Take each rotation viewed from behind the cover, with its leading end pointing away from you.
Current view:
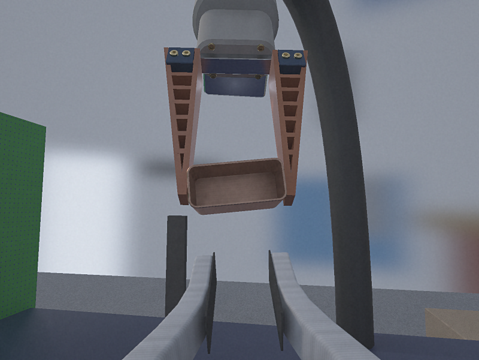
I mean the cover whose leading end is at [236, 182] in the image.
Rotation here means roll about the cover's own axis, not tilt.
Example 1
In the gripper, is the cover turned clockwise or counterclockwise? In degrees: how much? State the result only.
5.7 degrees clockwise
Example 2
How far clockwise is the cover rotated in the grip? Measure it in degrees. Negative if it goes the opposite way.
5.7
